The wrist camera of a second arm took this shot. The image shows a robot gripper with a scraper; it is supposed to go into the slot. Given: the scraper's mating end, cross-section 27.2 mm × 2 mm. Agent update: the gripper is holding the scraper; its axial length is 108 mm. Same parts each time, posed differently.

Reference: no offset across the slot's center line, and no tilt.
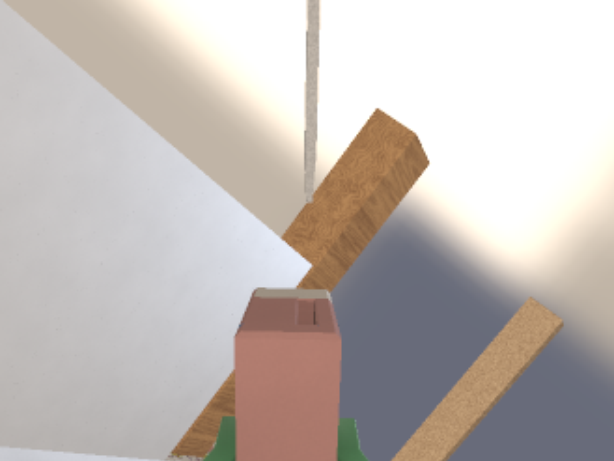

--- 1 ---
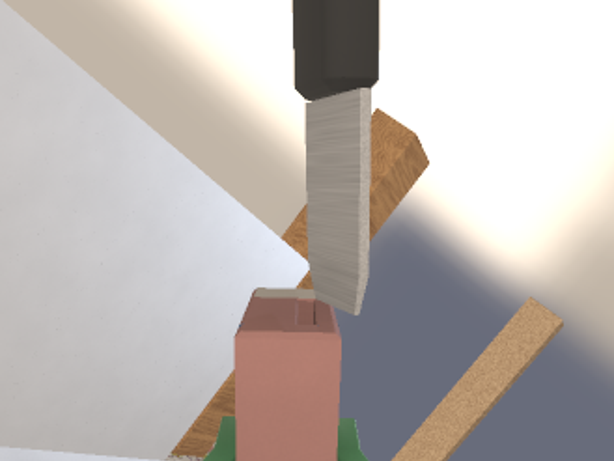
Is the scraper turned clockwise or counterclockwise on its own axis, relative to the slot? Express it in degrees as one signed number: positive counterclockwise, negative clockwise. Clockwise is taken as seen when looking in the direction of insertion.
20
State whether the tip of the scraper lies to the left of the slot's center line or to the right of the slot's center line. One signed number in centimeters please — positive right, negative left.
0.63
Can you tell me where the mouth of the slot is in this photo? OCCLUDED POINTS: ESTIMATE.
(306, 310)

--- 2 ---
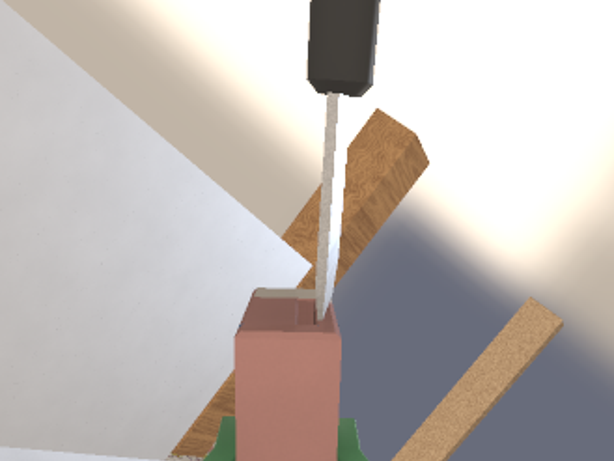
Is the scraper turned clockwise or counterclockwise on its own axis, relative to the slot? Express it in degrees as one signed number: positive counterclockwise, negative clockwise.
-8
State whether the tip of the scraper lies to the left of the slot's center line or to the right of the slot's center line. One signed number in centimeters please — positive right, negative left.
0.40
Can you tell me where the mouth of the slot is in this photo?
(306, 310)

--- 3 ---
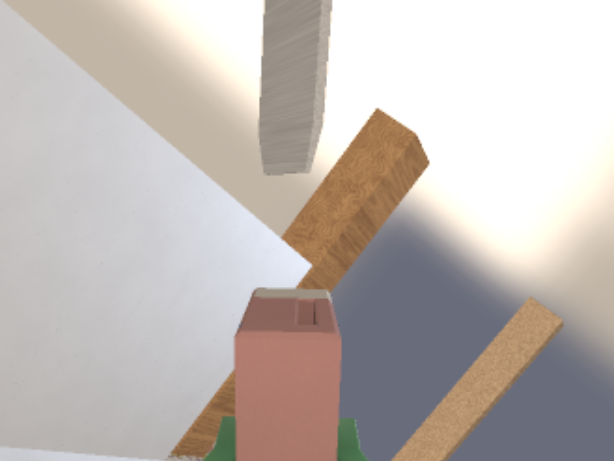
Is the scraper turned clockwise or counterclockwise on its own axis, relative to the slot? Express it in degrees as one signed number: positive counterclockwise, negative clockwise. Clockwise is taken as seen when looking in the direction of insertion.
24
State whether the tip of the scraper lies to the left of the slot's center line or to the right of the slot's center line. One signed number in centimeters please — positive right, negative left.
-0.47
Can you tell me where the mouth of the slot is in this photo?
(306, 310)

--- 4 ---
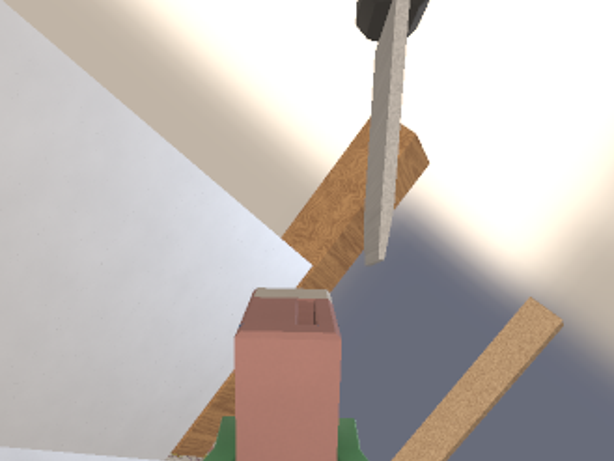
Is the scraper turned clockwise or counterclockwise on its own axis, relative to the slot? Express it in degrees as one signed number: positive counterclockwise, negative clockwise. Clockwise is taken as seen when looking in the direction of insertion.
0
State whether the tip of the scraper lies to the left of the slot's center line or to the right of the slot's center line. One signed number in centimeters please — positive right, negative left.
1.29
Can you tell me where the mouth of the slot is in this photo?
(306, 310)

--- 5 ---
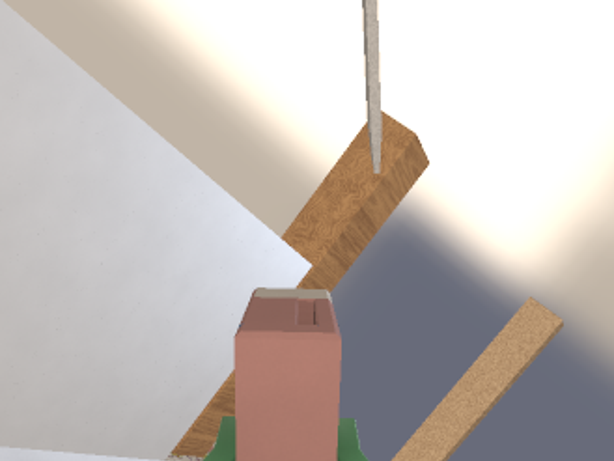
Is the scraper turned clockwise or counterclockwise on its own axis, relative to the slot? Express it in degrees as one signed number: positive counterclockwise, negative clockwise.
-4
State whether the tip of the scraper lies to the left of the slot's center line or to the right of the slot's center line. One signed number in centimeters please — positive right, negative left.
1.34
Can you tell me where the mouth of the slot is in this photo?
(306, 310)

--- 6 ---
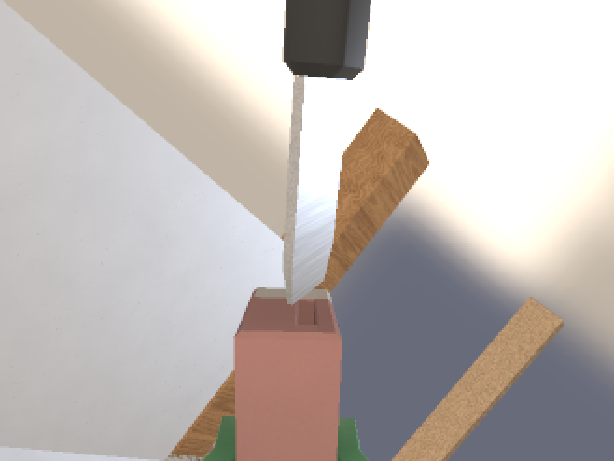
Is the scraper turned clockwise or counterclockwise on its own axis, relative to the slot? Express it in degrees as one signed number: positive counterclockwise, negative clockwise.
-19
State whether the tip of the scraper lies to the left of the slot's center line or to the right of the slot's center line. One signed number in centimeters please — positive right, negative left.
0.00
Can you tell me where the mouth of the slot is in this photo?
(306, 310)

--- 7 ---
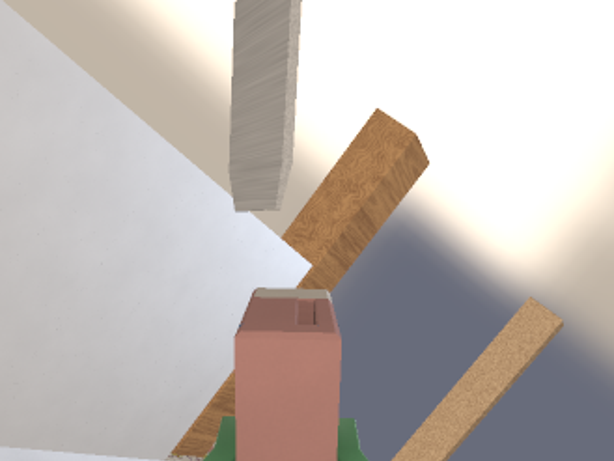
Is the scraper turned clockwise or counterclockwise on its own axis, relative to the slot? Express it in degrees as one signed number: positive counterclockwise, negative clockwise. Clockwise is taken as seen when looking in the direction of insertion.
26
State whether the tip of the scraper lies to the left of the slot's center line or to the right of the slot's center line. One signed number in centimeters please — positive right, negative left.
-1.05
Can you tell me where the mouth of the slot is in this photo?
(306, 310)
